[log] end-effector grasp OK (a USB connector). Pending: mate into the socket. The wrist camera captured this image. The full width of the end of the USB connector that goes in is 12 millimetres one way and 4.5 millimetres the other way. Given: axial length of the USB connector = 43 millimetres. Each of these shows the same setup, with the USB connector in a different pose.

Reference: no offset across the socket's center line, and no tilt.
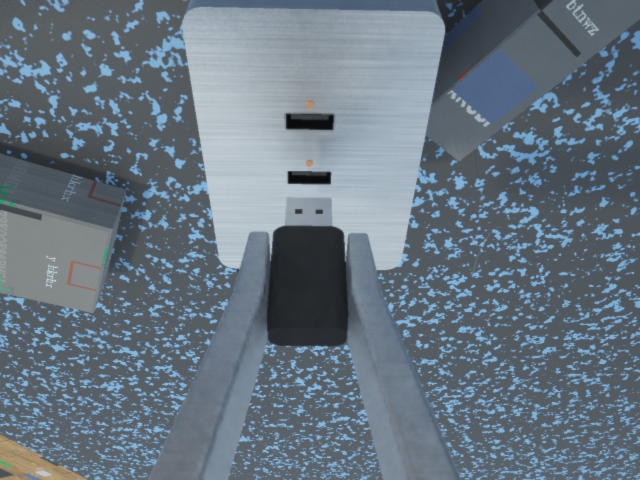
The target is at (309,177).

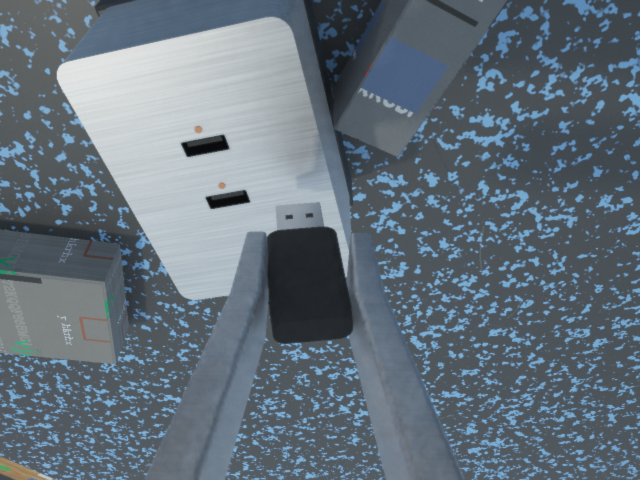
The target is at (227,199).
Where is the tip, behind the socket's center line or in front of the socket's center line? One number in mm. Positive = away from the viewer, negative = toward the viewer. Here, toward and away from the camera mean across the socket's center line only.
-7.7

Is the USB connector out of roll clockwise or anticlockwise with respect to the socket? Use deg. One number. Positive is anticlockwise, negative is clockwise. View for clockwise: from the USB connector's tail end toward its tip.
-11
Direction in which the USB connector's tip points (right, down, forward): [-0.10, -0.64, 0.76]

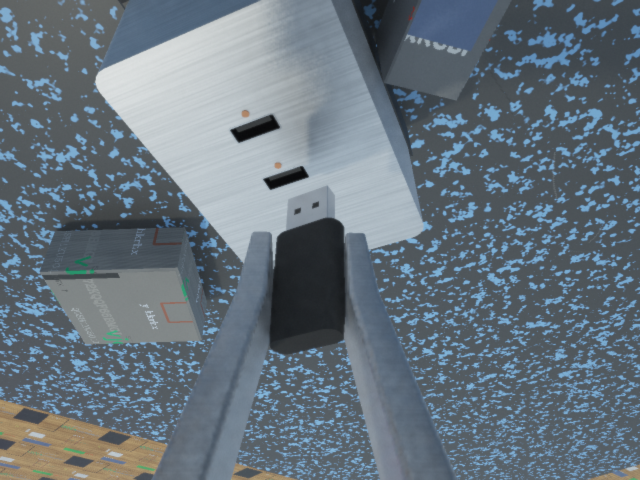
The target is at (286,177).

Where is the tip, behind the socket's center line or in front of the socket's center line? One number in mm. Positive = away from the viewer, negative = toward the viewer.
-2.3

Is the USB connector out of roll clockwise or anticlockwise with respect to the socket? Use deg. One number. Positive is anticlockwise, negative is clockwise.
6
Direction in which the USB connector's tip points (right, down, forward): [0.02, -0.79, 0.62]
